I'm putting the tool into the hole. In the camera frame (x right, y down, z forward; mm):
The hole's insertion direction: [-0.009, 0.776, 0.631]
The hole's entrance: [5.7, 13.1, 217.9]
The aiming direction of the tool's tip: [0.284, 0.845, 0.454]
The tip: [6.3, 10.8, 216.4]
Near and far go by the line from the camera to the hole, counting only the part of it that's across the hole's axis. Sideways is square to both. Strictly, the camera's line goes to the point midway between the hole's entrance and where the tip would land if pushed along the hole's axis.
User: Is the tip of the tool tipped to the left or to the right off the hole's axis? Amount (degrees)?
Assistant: 17.4 degrees right

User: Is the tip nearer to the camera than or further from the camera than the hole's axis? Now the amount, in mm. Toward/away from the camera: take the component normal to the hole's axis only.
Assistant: 0.3 mm further

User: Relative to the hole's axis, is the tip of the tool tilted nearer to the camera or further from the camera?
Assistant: nearer

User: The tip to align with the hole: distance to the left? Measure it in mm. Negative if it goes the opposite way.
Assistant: +0.5
